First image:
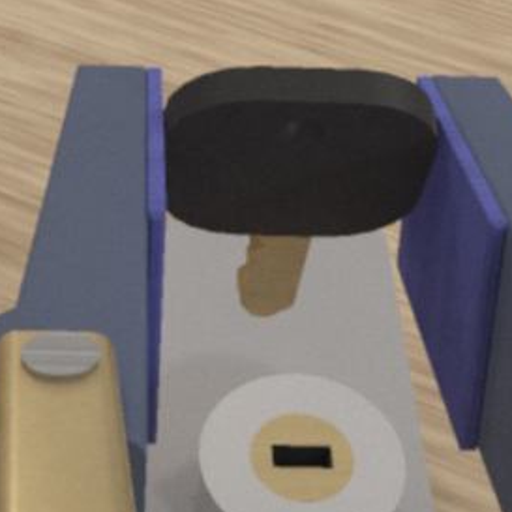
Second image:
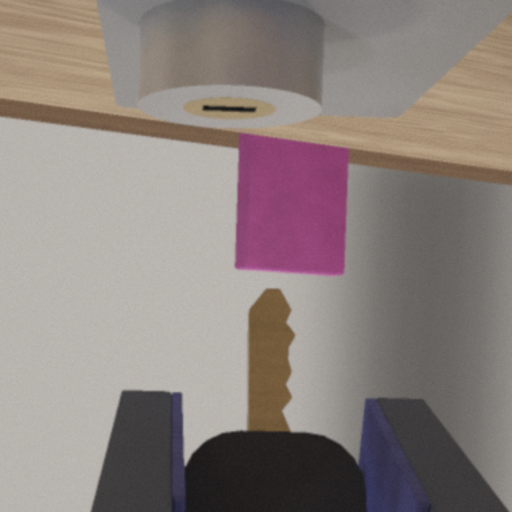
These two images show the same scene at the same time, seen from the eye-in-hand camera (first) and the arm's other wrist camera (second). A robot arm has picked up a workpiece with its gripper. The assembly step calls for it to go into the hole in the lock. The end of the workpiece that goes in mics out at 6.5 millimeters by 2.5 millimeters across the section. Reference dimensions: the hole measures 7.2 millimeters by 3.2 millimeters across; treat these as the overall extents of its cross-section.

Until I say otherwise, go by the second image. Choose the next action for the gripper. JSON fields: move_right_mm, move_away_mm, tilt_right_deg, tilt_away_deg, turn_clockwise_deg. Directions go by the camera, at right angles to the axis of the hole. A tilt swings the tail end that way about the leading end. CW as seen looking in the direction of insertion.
{"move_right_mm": -6.6, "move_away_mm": -2.6, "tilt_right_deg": -1, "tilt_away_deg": 17, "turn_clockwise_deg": 0}
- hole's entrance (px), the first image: [302, 456]
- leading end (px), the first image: [260, 306]
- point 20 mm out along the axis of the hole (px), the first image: [320, 346]
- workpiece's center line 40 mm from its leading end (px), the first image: [304, 109]
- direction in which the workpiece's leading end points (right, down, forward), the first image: [-0.04, 0.57, 0.82]
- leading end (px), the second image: [272, 291]
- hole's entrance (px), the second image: [229, 108]
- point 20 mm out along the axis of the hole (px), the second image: [224, 258]
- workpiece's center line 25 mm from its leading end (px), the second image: [271, 472]
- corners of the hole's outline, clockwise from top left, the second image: [203, 104], [257, 106], [255, 112], [202, 110]
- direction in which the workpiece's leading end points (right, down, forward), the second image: [0.02, -0.97, 0.25]
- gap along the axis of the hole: 24 mm
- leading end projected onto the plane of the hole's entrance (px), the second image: [278, 114]
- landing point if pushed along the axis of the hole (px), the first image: [243, 440]
